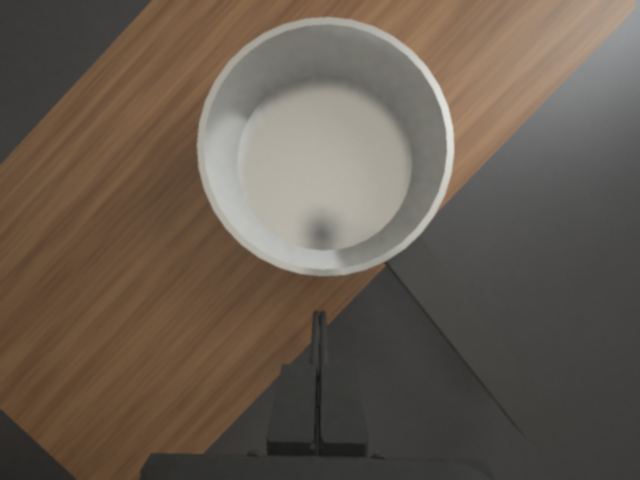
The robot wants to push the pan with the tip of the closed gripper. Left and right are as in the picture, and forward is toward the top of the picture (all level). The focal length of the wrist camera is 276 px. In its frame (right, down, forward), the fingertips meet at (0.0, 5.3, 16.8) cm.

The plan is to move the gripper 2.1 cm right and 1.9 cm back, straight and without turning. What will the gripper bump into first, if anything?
Nothing
